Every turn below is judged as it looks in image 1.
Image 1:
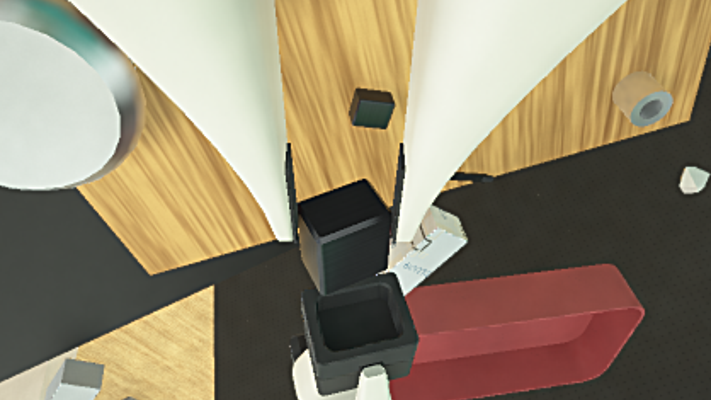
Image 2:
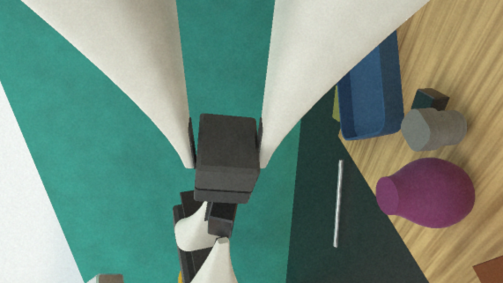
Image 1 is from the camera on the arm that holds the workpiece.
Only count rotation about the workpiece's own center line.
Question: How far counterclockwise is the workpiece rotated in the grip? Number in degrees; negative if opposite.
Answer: +26
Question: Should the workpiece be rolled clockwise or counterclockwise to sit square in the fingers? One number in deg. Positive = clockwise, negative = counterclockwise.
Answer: +26
